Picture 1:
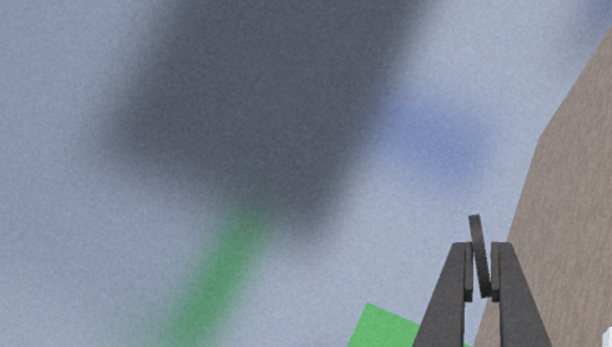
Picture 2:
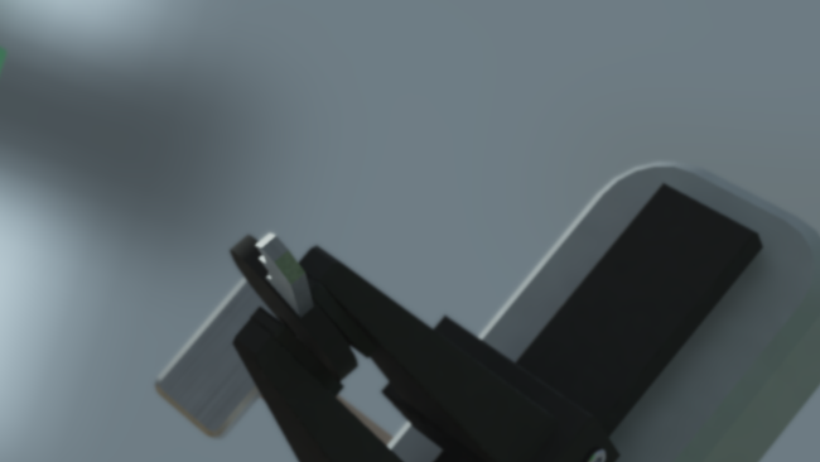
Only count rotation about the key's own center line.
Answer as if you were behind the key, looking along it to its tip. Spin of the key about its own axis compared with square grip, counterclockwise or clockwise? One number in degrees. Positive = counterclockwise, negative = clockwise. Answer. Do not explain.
+9

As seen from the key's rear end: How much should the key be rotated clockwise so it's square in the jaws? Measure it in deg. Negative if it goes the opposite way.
+9

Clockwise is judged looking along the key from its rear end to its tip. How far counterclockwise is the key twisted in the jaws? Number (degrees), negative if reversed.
+9
